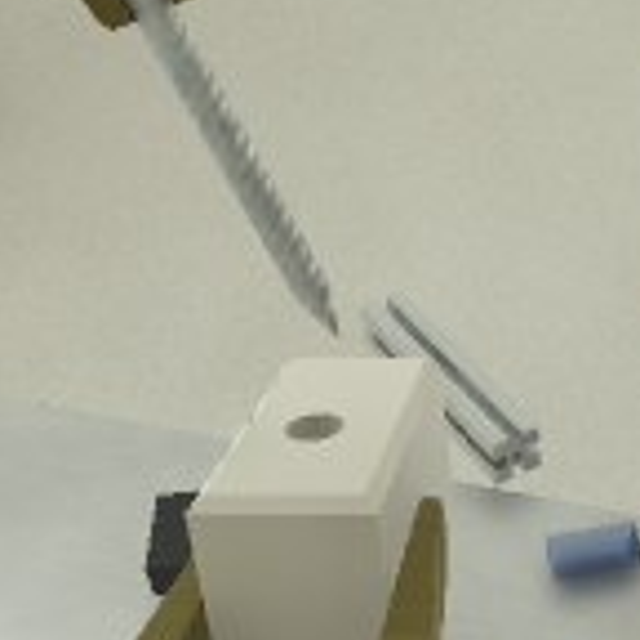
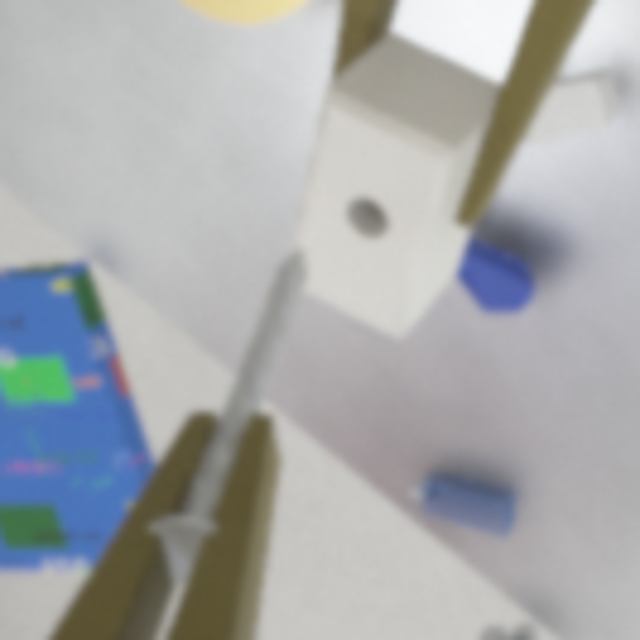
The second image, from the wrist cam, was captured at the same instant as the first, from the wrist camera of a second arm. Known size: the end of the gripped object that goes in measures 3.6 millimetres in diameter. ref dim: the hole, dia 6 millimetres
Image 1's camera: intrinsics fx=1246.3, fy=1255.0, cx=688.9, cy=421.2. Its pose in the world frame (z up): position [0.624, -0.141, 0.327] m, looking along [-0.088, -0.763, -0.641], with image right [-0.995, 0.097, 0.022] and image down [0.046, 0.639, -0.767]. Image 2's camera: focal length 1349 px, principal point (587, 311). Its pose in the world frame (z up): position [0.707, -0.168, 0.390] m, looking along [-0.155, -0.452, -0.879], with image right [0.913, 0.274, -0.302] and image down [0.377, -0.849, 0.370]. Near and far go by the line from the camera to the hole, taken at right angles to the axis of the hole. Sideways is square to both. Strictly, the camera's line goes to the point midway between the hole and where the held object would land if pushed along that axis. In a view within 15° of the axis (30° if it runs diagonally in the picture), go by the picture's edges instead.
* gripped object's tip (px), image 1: (337, 335)
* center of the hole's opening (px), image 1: (314, 427)
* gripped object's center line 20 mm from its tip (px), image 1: (235, 154)
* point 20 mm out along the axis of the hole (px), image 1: (285, 241)
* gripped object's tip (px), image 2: (301, 248)
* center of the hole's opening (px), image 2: (367, 218)
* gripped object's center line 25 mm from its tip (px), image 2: (255, 372)
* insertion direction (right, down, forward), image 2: [0.35, -0.55, 0.76]
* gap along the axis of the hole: 10.0 mm
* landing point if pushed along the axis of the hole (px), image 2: (342, 208)
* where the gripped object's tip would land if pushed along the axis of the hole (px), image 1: (349, 424)
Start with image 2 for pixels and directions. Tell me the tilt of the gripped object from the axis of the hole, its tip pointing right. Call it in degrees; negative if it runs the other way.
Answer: -14
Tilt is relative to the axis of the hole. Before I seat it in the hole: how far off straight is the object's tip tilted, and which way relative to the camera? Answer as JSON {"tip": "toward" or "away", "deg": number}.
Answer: {"tip": "away", "deg": 14}
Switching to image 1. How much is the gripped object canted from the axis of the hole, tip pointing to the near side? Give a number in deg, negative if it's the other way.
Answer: -1
